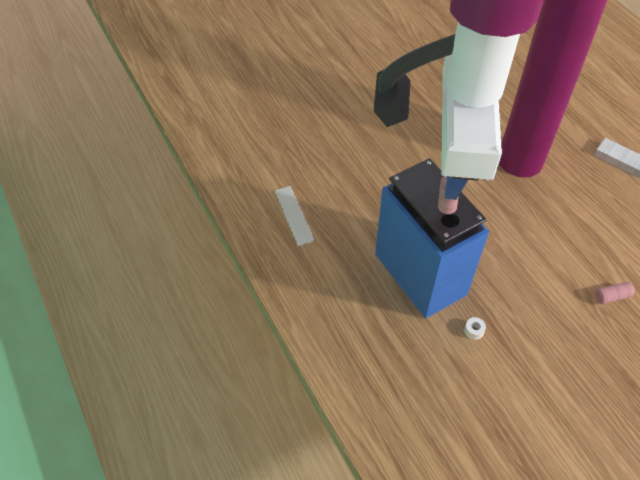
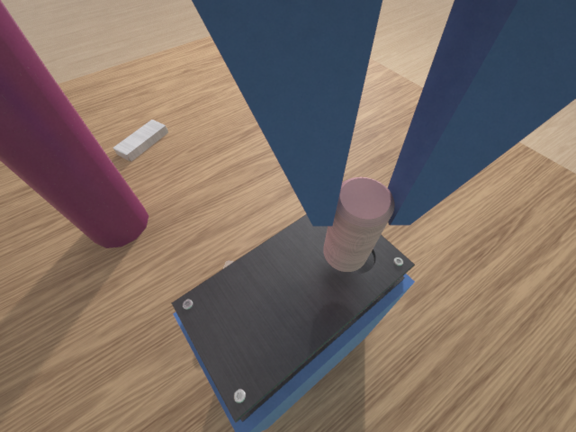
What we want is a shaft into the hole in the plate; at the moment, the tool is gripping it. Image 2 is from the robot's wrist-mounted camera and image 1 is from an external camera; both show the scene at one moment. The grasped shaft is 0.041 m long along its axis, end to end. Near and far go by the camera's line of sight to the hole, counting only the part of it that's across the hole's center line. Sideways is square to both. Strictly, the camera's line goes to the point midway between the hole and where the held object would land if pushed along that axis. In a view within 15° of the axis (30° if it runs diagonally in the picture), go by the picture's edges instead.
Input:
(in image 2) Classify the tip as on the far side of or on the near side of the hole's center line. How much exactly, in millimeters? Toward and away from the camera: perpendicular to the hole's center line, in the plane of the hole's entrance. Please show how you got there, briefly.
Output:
Image 2: tip at [344, 252], hole at [355, 255]
Image 1: tip at [447, 207], hole at [450, 220]
Let g be the gap along the axis, d the offset away from image 2's camera, and s the offset to the right in image 2
s ≈ -4.6 mm
In image 2 it looks -0.6 mm out along the axis: 0.49 g + 0.87 d + 0.03 s = -0.6
In image 1 it looks 11.6 mm out along the axis: 0.61 g - 0.16 d - 0.77 s = 11.6
Solving: g = 11.4 mm, d = -6.9 mm
=> 6.9 mm to the near side
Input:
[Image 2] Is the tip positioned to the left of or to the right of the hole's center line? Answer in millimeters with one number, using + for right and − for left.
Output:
-4.6
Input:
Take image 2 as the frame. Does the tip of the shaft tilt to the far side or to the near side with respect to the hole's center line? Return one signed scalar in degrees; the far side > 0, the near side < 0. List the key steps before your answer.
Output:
If it were straight, the shaft would be seen about 29° from end-on
It's seen about 25° from end-on
Its top leans 29 - 25 = 4° to the near side, so its tip points to the far side
=> 4
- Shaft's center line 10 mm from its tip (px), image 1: [448, 201]
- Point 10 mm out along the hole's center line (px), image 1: [451, 214]
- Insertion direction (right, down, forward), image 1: [0.00, 0.57, 0.82]
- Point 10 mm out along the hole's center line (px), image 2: [359, 244]
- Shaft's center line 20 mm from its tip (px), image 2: [352, 230]
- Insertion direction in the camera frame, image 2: [0.02, 0.57, 0.82]
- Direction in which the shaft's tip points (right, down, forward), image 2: [0.02, 0.51, 0.86]
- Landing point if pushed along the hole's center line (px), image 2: [341, 264]
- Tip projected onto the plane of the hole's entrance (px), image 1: [445, 214]
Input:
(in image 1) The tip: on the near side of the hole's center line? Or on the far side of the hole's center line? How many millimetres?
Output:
6.0 mm to the far side
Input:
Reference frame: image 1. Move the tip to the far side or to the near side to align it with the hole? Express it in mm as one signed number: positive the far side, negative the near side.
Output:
-6.0
